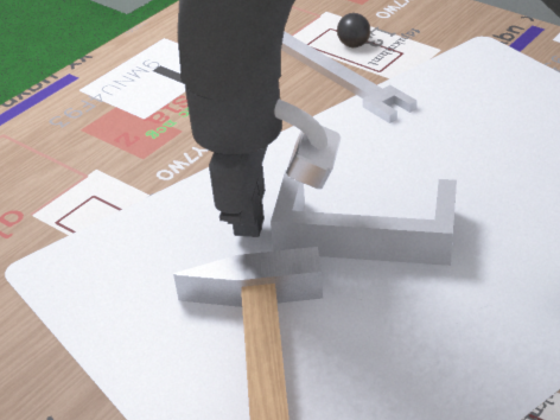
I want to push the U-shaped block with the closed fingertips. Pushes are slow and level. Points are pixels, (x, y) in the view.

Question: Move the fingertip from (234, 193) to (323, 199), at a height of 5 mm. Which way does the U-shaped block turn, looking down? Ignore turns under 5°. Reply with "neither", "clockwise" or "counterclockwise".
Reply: clockwise

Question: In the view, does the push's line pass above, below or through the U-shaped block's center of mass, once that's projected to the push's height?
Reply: Above it

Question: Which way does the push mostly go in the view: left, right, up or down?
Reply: right
